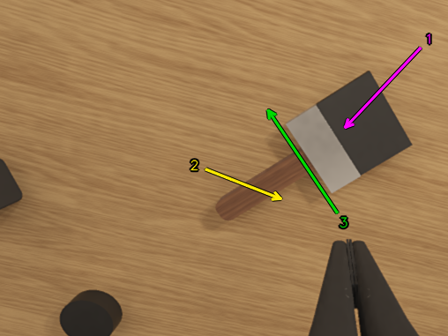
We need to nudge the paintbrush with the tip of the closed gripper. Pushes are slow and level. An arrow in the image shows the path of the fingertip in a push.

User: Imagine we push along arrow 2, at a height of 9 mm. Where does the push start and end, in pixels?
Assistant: From (206, 169) to (280, 198)

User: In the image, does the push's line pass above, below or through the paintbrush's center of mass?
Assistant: Below it

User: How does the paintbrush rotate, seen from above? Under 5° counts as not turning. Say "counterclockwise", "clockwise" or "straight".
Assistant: counterclockwise
